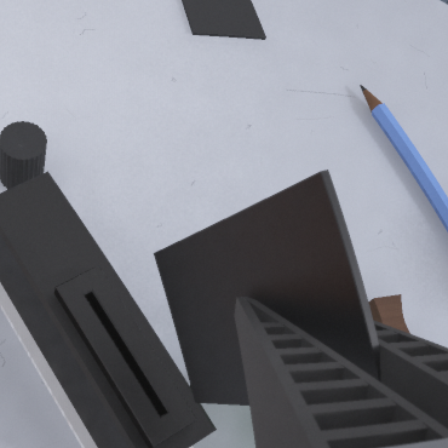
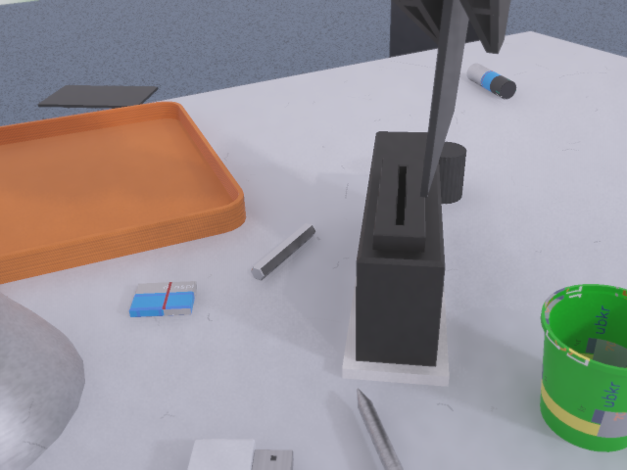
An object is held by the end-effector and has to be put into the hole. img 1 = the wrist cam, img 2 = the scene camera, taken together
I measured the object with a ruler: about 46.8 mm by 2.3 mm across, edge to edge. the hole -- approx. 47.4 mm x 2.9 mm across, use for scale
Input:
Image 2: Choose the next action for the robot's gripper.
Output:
Tilt the object's back end 2° left and 18° away from the camera, pivoting on its lower end. Turn it 12° counterclockwise, as seen from its back end. Move the object 12.0 mm left and 4.2 mm away from the camera. Then push it straight in.
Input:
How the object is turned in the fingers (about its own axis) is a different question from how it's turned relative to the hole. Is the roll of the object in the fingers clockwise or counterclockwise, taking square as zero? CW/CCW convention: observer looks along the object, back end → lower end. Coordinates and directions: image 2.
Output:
counterclockwise
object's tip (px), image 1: (178, 327)
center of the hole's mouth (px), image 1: (125, 352)
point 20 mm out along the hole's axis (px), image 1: (138, 332)
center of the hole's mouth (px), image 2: (401, 192)
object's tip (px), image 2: (438, 151)
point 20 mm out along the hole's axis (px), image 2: (403, 142)
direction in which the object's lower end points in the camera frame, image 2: [0.04, 0.66, 0.75]
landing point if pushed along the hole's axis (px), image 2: (434, 199)
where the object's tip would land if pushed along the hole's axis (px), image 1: (163, 346)
